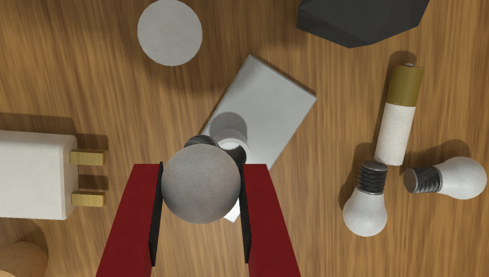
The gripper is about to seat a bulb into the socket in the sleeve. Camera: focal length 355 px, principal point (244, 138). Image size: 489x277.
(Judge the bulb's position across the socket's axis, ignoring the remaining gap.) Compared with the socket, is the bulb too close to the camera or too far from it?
Too close

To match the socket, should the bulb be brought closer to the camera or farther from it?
Farther

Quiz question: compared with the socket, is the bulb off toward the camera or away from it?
Toward it

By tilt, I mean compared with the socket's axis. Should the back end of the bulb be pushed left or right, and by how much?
Left, 1.9°

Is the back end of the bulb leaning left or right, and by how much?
Right, 1.9°

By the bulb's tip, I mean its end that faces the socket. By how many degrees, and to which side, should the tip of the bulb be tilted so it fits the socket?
1.9° to the right

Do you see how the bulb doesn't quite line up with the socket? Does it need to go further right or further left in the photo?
It needs to go further right.

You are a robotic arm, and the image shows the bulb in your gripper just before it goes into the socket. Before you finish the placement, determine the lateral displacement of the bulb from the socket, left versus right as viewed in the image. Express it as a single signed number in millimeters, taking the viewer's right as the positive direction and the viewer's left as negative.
-11.8 mm

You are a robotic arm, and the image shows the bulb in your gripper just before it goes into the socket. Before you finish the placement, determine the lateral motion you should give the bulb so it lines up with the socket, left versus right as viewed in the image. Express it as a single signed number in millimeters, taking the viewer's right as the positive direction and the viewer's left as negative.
+11.8 mm
